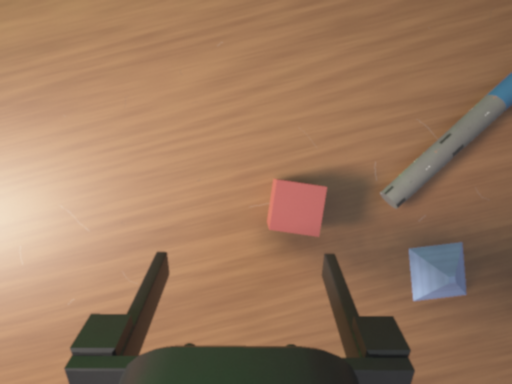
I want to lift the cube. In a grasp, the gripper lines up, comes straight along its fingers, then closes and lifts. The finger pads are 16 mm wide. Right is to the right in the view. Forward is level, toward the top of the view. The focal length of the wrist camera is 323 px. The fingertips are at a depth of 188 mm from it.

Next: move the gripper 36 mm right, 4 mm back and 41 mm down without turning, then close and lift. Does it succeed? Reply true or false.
false
